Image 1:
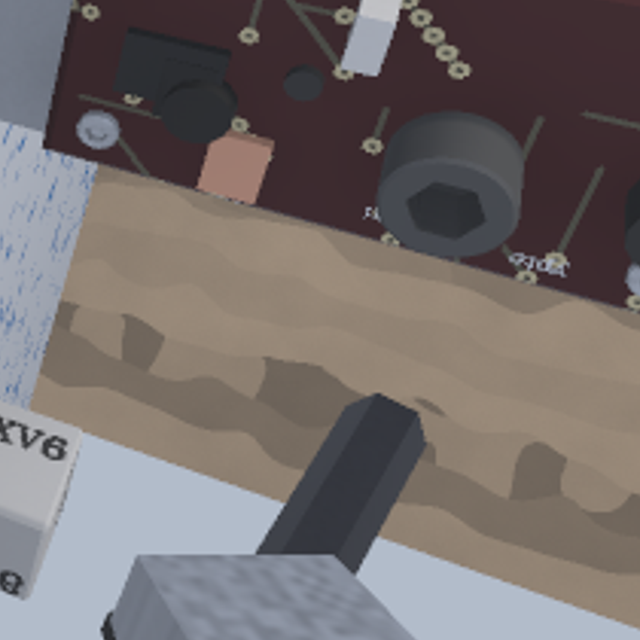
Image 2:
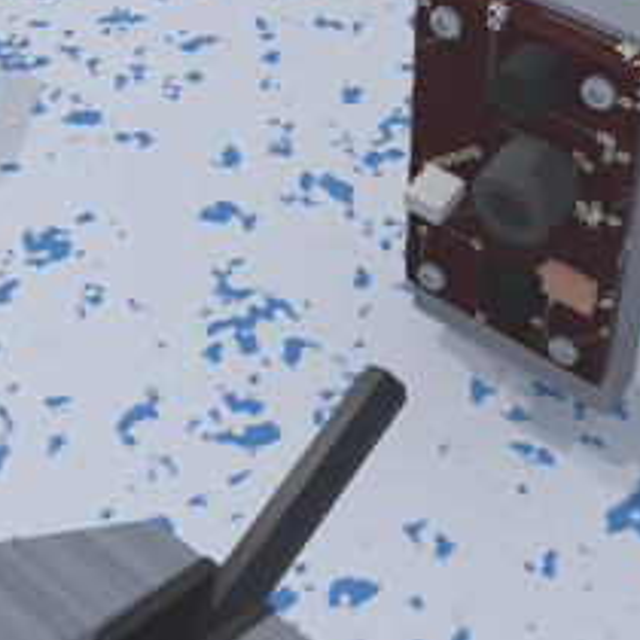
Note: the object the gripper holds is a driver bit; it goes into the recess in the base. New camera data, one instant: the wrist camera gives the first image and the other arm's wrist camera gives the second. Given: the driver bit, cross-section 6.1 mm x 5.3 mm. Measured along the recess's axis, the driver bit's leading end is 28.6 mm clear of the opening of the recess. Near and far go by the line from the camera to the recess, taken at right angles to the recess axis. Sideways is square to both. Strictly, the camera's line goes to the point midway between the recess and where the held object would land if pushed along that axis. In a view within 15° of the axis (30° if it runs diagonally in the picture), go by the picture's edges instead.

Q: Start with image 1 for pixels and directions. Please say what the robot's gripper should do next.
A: Tilt the driver bit's tail end 11° right and 3° away from the camera, pivoting on its leading end. Turn it 2° counterclockwise, as seen from its tail end. Move the driver bit 1.7 mm right and 0.9 mm towards the camera. Then push it straight in.
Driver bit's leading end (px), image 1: (387, 422)
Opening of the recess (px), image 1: (445, 211)
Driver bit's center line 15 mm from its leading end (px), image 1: (320, 537)
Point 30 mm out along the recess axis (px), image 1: (412, 431)
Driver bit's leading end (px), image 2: (389, 380)
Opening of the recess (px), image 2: (507, 211)
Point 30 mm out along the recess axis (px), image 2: (373, 375)
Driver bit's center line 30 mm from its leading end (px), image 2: (226, 607)
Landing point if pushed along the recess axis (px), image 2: (514, 223)
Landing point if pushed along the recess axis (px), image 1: (422, 216)
